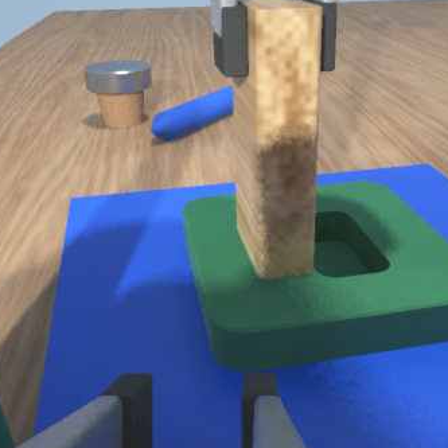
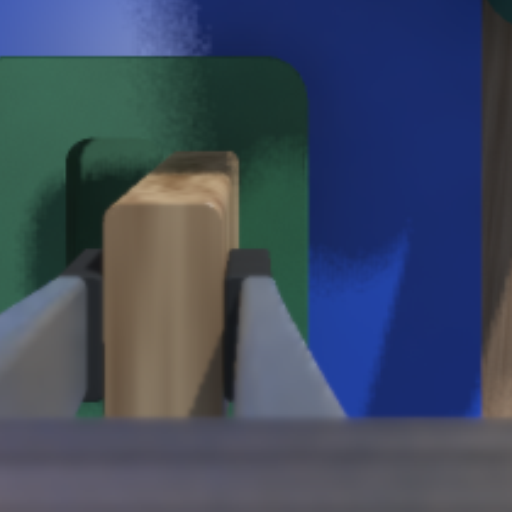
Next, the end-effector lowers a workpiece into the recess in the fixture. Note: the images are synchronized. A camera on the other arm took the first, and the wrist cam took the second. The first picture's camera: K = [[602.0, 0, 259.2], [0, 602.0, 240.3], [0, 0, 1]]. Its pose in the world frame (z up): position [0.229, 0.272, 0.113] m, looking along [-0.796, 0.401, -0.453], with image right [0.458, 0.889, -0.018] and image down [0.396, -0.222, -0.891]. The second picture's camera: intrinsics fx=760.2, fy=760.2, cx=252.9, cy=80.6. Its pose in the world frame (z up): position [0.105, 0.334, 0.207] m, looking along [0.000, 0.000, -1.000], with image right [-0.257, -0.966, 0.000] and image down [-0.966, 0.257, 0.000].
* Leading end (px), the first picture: (272, 247)
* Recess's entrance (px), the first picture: (334, 240)
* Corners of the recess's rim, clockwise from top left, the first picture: (282, 216), (344, 209), (396, 270), (321, 280)
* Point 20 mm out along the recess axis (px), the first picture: (336, 186)
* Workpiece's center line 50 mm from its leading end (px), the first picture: (272, 97)
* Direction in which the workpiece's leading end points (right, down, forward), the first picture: [0.01, 0.90, 0.45]
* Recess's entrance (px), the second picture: (114, 234)
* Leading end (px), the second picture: (203, 233)
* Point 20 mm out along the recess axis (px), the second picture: (98, 253)
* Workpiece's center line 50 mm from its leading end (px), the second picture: (182, 290)
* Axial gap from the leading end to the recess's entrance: 0.4 mm
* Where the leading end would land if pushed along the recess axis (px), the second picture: (203, 233)
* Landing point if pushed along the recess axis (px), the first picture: (272, 248)

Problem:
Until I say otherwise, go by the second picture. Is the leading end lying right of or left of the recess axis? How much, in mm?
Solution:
Right, 21.8 mm

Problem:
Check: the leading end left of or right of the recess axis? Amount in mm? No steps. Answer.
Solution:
Right, 21.8 mm

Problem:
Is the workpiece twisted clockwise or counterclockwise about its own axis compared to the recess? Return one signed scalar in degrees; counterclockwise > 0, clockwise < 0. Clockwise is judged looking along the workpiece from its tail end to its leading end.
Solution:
0

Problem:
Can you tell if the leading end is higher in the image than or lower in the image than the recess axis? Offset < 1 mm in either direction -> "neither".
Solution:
neither

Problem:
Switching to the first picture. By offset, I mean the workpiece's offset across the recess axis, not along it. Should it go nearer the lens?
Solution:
No
